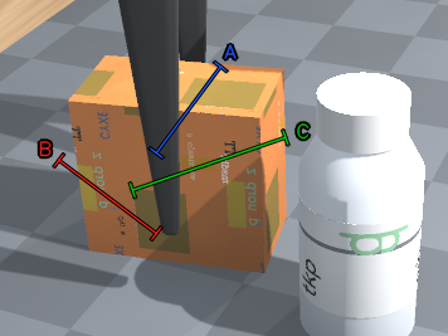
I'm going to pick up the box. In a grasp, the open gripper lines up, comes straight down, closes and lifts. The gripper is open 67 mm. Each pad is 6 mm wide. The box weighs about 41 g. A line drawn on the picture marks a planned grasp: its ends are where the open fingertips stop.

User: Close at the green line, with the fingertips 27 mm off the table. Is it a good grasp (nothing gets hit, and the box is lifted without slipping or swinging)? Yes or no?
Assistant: No
